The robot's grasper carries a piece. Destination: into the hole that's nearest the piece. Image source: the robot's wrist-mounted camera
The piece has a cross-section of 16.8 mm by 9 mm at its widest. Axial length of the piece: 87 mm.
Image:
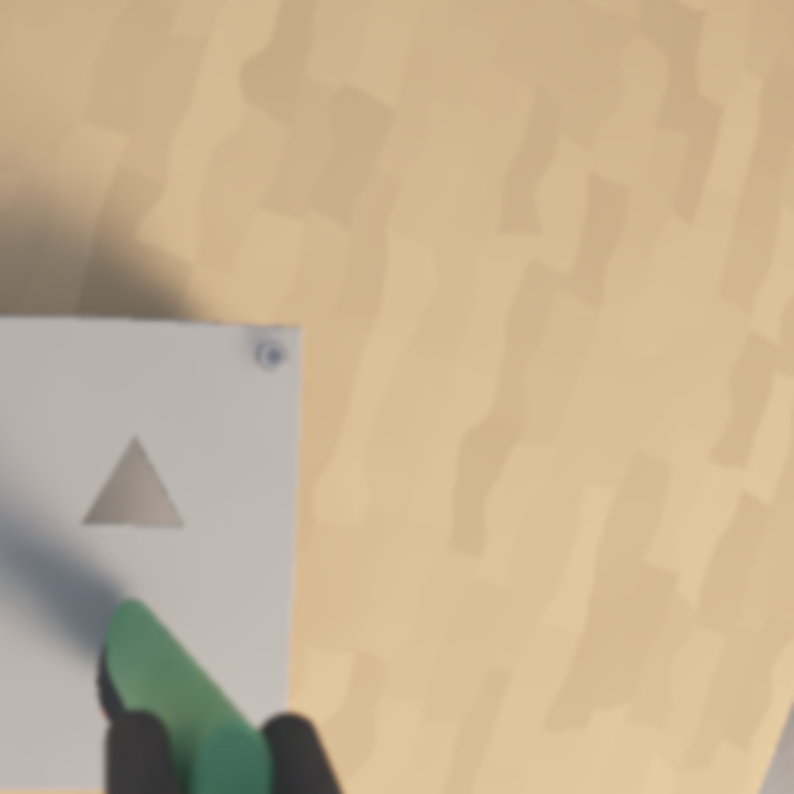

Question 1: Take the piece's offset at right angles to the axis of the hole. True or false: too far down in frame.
False
